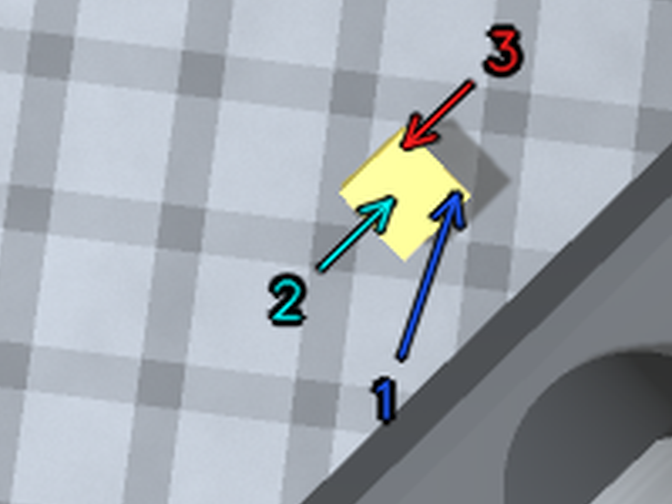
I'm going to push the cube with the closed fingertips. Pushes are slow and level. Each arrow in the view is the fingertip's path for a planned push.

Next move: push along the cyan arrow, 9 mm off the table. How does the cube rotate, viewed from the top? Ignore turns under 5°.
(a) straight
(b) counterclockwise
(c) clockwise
a
